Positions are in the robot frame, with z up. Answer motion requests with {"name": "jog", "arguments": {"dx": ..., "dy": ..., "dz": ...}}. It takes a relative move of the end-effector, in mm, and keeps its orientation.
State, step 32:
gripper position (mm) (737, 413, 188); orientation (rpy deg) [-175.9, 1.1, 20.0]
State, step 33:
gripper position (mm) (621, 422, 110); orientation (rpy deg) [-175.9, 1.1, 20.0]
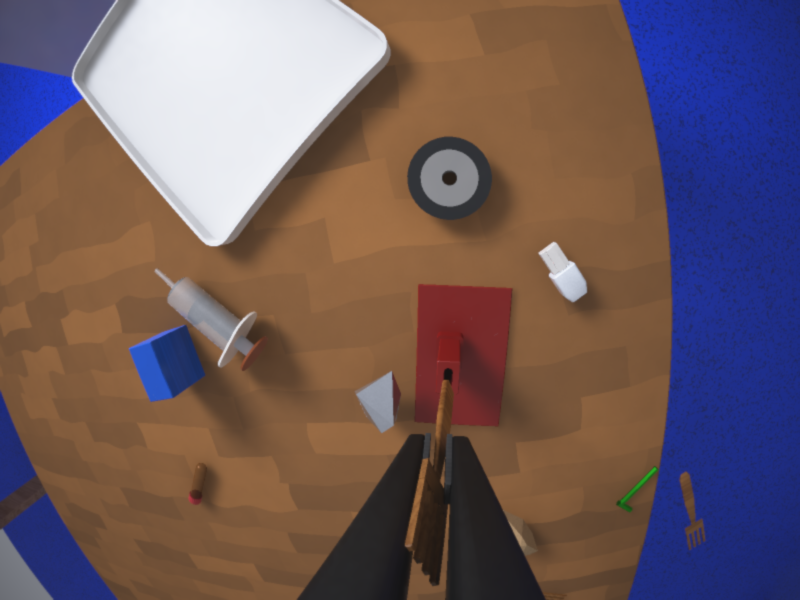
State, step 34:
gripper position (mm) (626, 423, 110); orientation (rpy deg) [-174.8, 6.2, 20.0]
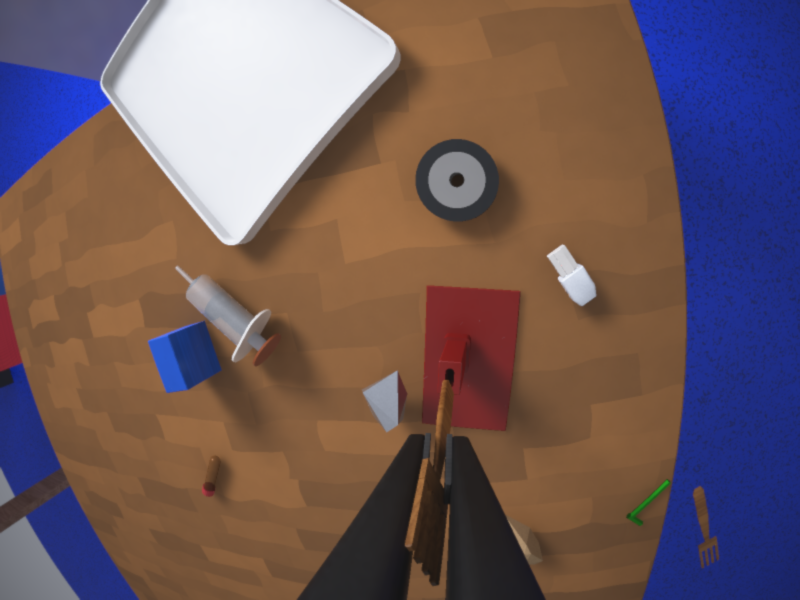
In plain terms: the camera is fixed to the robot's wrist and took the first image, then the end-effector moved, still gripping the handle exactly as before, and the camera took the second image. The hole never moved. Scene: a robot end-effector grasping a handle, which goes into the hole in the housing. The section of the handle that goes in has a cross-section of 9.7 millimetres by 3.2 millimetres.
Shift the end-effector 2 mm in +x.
{"name": "jog", "arguments": {"dx": 2, "dy": 0, "dz": 0}}
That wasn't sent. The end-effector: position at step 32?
(737, 413, 188)
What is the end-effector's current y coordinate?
423 mm
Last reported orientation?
[-174.8, 6.2, 20.0]
